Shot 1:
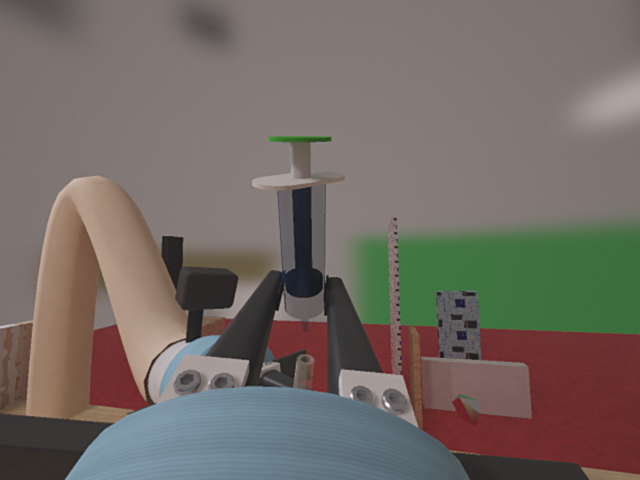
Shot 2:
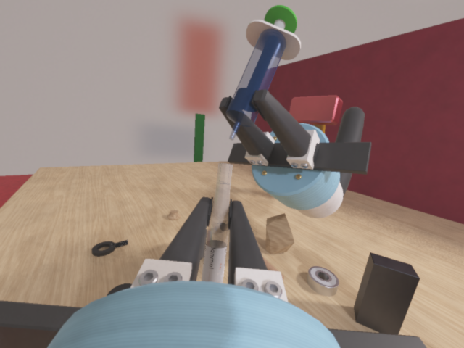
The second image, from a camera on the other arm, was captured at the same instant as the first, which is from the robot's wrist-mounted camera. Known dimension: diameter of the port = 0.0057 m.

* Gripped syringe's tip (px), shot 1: (305, 329)
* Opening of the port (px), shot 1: (305, 359)
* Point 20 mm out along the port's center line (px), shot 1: (310, 323)
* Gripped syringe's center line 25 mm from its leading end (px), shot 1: (304, 288)
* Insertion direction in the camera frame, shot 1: [-0.12, 0.98, 0.12]
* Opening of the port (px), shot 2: (225, 163)
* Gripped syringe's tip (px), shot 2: (231, 139)
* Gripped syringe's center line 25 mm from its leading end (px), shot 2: (245, 105)
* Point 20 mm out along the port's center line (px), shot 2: (229, 133)
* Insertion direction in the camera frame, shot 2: [-0.12, 0.99, 0.01]
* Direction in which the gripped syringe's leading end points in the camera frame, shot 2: [-0.38, 0.92, -0.13]
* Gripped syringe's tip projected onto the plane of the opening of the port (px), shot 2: (228, 164)
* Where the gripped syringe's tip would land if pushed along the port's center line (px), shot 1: (301, 359)
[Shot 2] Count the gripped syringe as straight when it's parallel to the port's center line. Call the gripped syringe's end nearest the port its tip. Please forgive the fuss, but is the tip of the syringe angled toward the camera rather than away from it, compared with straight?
Yes
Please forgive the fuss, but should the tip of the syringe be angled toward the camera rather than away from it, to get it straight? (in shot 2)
No
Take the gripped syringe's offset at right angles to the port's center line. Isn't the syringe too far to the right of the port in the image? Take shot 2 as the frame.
Yes
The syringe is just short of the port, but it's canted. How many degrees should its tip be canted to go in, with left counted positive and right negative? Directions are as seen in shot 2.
-16°
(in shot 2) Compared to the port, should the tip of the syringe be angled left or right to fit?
Right.
